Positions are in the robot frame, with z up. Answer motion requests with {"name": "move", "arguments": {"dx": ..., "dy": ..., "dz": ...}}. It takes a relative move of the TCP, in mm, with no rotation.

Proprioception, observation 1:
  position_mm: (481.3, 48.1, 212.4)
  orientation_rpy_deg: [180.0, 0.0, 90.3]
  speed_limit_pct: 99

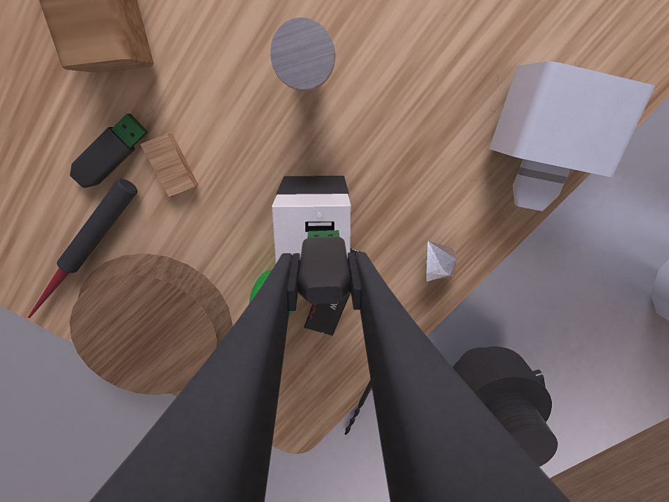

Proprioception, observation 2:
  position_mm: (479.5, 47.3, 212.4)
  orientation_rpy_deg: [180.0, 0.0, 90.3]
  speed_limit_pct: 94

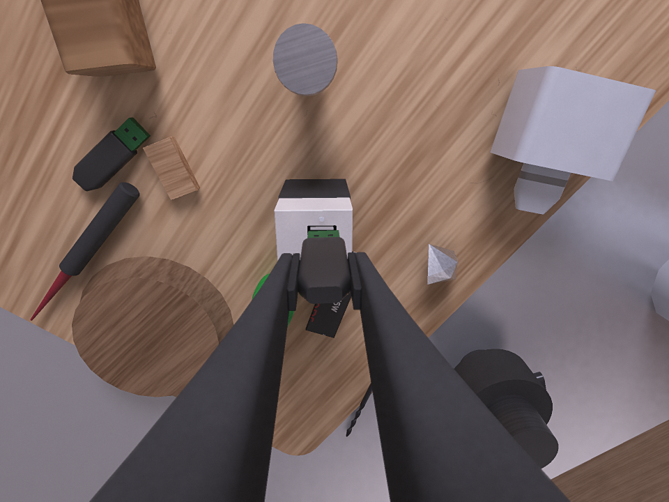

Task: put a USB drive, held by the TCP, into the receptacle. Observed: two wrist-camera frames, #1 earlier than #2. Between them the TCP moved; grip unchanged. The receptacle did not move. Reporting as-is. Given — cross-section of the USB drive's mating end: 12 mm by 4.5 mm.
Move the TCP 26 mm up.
{"name": "move", "arguments": {"dx": 0.0, "dy": 0.0, "dz": 26.0}}
